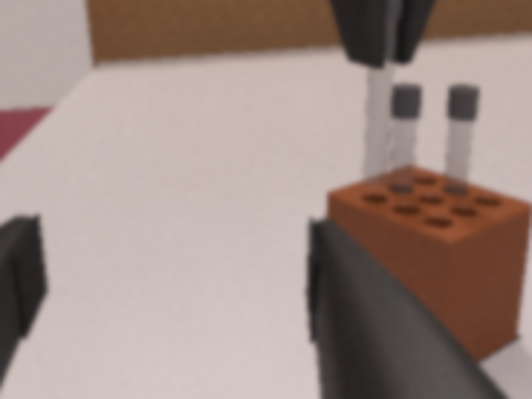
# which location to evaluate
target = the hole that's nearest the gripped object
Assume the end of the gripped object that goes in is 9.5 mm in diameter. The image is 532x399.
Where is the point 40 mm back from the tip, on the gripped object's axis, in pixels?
x=380, y=80

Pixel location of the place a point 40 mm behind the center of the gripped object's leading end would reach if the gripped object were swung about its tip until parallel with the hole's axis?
x=380, y=80

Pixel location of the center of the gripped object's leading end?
x=374, y=182

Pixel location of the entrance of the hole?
x=374, y=197

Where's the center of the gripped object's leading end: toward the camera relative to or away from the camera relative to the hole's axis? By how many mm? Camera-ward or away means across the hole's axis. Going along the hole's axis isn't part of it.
Hard to tell from this view: somewhere between 10.0 mm toward and 3.0 mm away. I'd look again from closer, or from another side.

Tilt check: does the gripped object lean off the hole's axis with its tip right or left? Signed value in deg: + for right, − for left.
0

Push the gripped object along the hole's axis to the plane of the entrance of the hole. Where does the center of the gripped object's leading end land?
x=373, y=200

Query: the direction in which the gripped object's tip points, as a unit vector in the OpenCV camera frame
[0.00, 0.93, 0.36]
